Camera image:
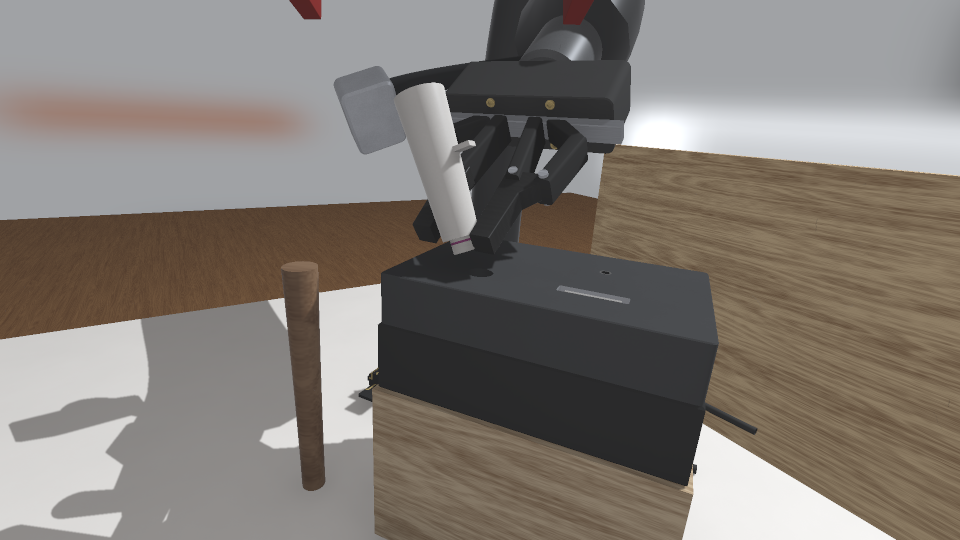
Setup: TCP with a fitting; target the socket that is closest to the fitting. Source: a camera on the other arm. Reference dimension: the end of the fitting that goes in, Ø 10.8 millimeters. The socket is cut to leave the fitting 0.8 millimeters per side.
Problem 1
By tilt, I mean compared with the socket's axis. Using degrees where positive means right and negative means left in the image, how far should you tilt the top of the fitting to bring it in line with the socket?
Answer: 20°

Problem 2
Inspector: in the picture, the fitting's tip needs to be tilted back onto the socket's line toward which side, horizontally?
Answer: Left

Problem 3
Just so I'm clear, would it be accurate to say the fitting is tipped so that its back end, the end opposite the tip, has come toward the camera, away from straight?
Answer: No

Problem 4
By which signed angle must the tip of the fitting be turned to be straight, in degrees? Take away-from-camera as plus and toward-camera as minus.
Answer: +14°

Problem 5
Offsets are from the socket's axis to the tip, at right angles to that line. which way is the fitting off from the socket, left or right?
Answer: left
